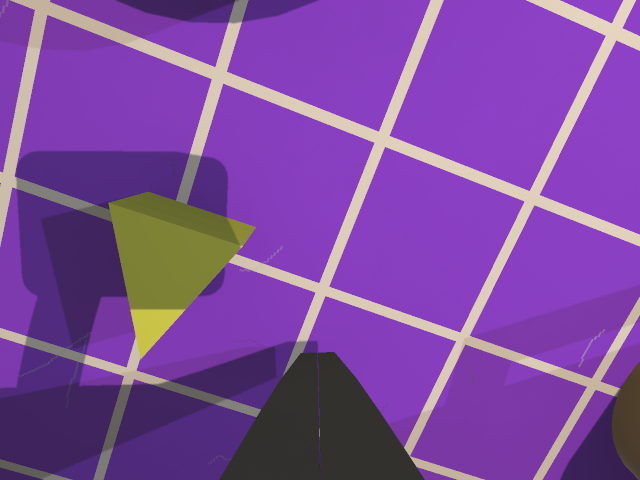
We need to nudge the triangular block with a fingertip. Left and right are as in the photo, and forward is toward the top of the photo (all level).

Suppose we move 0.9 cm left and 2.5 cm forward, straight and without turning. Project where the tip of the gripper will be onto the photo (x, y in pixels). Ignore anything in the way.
[290, 296]

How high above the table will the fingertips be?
1.5 cm

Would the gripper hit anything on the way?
No.

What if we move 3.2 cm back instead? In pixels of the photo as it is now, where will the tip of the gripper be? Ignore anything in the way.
[318, 449]

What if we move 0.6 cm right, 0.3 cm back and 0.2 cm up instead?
[336, 380]

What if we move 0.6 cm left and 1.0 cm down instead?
[301, 352]
